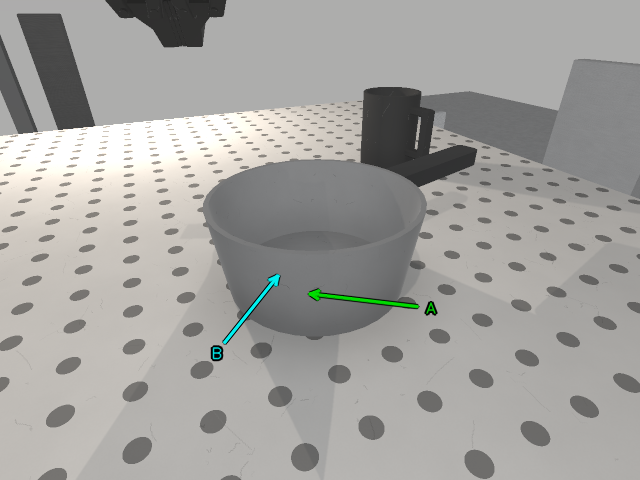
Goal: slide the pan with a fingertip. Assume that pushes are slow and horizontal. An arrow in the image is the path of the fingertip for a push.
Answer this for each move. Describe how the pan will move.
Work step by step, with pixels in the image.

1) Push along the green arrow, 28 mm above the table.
Center of mass: (322, 243)
Path: (417, 306) to (310, 293)
Looking along the push, its line passes 62 mm left of the center of mass.
Pushing on the left turns it clockwise.
Answer: It slides, and turns clockwise by about 30° (seen from above).
